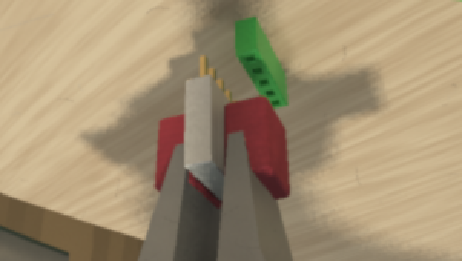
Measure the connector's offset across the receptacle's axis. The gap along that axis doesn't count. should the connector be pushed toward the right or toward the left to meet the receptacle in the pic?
toward the right

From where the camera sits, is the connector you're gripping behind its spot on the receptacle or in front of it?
In front

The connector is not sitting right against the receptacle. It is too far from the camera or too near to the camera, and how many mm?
Too near to the camera, by 4.4 mm.

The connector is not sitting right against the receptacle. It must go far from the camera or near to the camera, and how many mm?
Far from the camera, by 4.4 mm.
